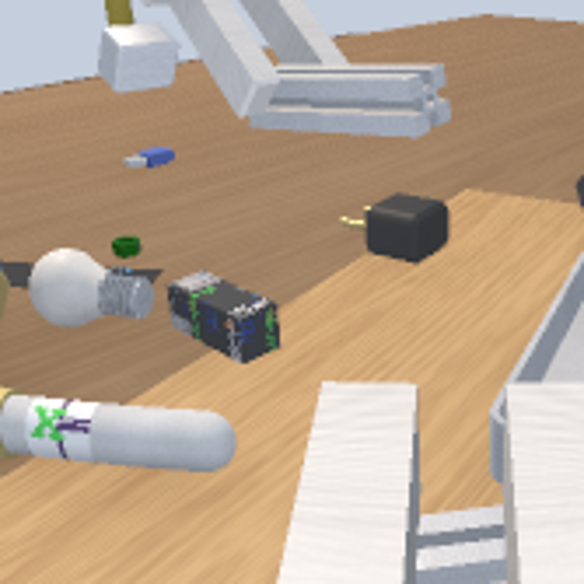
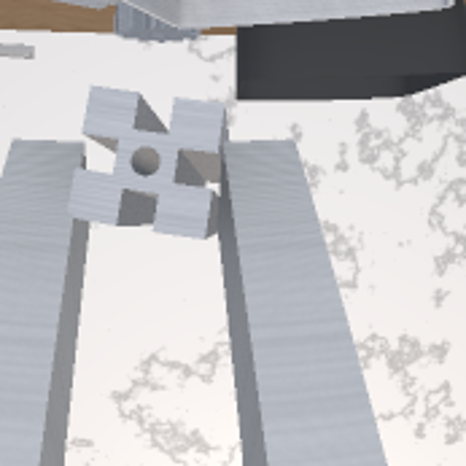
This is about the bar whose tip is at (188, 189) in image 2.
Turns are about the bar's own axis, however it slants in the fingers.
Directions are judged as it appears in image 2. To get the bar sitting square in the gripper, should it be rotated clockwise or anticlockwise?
Anticlockwise
